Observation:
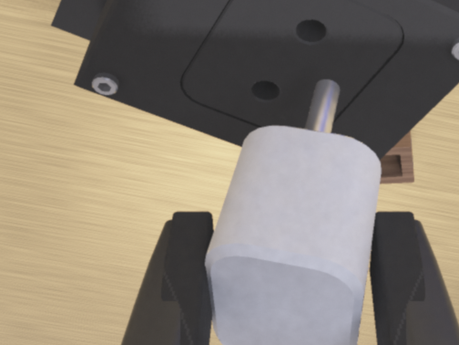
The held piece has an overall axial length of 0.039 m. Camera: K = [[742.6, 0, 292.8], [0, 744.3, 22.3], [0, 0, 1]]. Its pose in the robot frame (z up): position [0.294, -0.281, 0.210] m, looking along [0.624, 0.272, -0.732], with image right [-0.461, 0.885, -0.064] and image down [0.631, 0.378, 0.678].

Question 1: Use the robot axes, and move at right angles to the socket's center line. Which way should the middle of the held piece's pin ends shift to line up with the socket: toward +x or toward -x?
-x

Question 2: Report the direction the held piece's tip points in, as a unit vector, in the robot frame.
[-0.03, 0.14, -0.99]

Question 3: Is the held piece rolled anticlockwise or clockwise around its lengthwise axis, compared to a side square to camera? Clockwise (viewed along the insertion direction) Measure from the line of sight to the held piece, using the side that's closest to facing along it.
anticlockwise

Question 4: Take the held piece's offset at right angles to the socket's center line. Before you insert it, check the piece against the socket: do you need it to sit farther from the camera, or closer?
Closer

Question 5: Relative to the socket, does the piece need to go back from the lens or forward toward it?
Forward toward the lens, 4.9 mm.

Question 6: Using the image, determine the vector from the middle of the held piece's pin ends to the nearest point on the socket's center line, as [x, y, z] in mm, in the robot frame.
[-1.0, -9.4, 0.0]

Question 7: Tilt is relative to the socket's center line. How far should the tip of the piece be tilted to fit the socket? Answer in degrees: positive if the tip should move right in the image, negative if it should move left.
-7.9°

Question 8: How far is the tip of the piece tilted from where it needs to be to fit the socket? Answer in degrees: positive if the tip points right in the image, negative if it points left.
+7.9°

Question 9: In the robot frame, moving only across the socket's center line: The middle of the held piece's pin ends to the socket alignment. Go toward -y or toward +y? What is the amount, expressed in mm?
9.4 mm -y

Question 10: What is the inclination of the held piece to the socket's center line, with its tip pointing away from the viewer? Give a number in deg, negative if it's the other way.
2.1

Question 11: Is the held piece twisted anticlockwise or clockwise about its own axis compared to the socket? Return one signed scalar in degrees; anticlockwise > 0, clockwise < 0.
27.5

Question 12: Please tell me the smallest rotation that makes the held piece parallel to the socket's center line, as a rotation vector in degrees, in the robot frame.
[-8, -2, 0]
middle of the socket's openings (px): (287, 63)
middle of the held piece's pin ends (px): (326, 122)
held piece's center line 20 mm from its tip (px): (306, 211)
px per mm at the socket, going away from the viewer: 3.7
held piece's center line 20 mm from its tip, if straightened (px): (322, 216)
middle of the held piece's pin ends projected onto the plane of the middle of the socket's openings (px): (327, 83)
